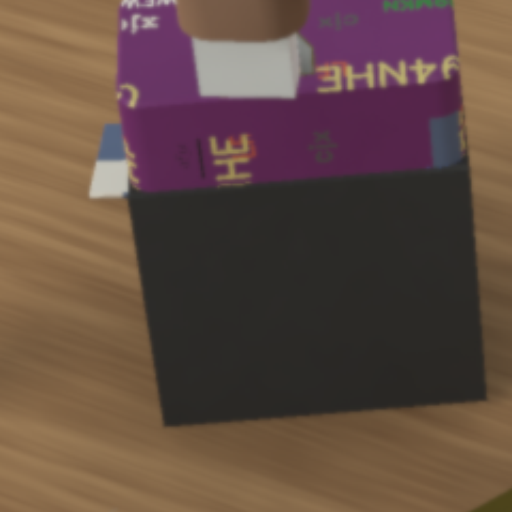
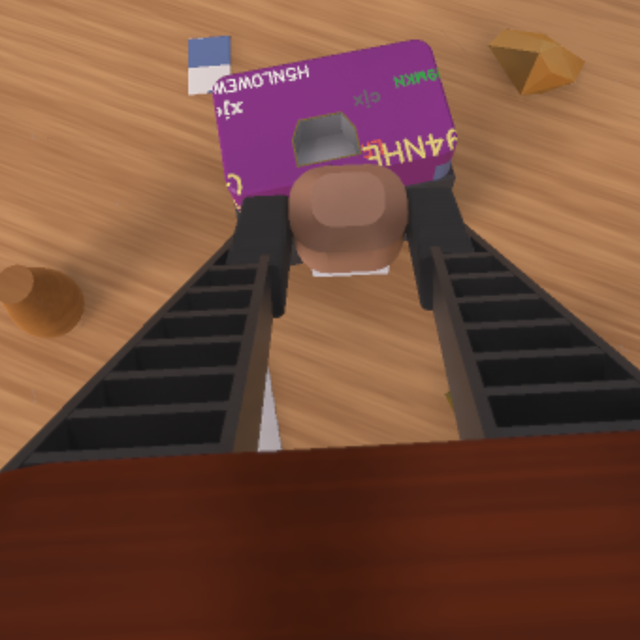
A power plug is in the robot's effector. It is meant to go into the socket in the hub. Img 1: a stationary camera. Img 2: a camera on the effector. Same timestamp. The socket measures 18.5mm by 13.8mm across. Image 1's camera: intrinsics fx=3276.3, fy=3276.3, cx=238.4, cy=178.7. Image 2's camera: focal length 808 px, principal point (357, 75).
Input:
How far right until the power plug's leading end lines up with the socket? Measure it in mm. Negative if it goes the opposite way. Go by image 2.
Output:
-4.2
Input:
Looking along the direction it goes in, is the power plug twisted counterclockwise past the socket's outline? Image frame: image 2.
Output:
No.
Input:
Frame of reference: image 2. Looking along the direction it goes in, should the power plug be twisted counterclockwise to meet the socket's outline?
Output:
Yes.
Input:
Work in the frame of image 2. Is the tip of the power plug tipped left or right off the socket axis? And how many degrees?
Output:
0°
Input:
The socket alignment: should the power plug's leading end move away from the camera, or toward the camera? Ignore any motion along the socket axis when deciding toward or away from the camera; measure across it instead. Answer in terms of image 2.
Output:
Away
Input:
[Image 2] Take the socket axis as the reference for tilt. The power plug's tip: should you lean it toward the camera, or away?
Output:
toward
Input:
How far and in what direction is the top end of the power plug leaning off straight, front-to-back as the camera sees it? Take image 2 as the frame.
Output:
2° toward the camera
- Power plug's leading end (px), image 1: (252, 75)
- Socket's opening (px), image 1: (266, 56)
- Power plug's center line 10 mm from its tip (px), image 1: (247, 34)
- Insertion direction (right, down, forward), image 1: [0.10, 0.77, 0.63]
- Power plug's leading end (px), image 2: (349, 248)
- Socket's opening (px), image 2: (324, 138)
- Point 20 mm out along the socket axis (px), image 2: (321, 110)
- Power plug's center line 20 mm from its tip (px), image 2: (348, 227)
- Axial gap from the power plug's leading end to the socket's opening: 27.0 mm
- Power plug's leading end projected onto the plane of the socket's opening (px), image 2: (350, 273)
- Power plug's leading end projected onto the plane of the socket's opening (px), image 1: (266, 184)
